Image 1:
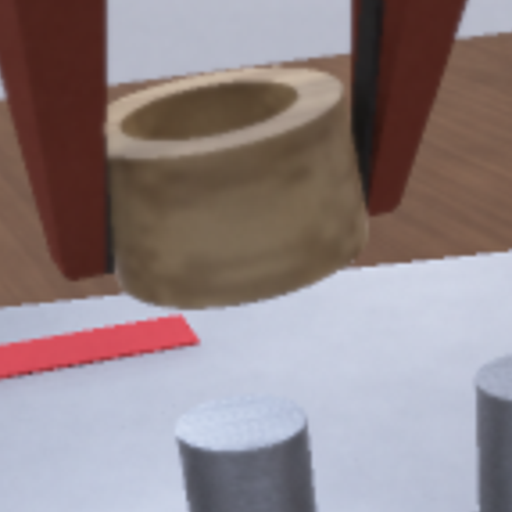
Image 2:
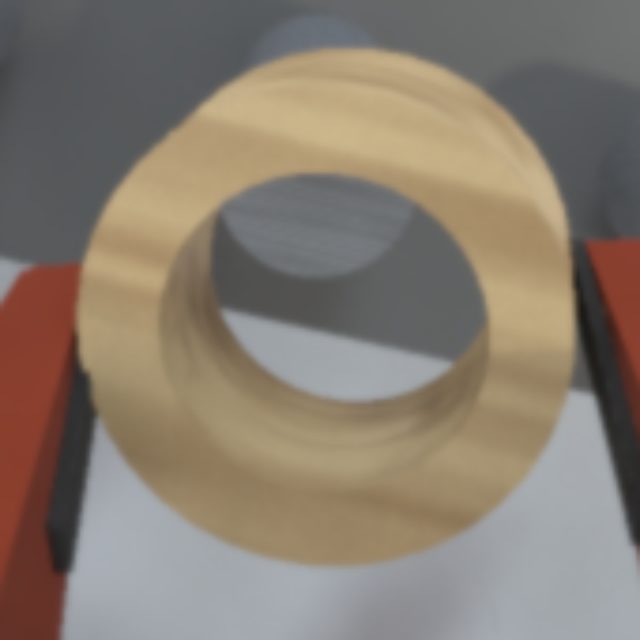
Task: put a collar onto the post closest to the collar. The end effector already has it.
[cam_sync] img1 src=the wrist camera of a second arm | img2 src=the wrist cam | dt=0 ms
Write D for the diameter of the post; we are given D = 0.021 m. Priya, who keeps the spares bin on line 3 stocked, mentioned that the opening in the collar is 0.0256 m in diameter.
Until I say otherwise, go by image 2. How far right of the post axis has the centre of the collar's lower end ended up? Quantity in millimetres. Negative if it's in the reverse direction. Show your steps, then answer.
Leading end at (353, 264), post at (316, 179)
Gap along the axis ≈ 27.5 mm
Pushed straight on, it lands at (348, 196)
Its miss has a component of 31.5 px right
Scale that way ≈ 9.68 px/mm
Offset = 31.5 / 9.68 = 3.3 mm
Answer: +3.3
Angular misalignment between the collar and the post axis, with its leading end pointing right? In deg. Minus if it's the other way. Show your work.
Leading end at (353, 264)
20 mm back along its center line: (325, 330)
If it were straight, that would be at (357, 329)
The difference has a component of 32.1 px left
At about 12.96 px/mm, that's 32.1 / 12.96 = 2.5 mm
Its rear end leans asin(2.5 / 20) = 7° that way, so its leading end points right
Answer: +7
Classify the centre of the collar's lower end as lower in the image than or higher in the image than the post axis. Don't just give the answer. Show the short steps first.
Leading end at (353, 264), post at (316, 179)
Gap along the axis ≈ 27.5 mm
Pushed straight on, it lands at (348, 196)
Its miss has a component of 17.4 px down in the image
Scale that way ≈ 9.48 px/mm
Offset = 17.4 / 9.48 = 1.8 mm
Answer: lower
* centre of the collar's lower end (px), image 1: (244, 254)
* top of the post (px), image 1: (241, 421)
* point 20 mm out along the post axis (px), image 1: (226, 302)
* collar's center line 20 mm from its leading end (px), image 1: (212, 121)
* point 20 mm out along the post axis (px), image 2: (316, 224)
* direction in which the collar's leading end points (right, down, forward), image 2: [0.09, -0.28, 0.96]
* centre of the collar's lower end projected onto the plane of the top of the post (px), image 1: (264, 420)
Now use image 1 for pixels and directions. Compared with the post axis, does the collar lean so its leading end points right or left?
right
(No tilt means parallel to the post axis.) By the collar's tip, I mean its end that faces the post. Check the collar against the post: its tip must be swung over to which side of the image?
Left
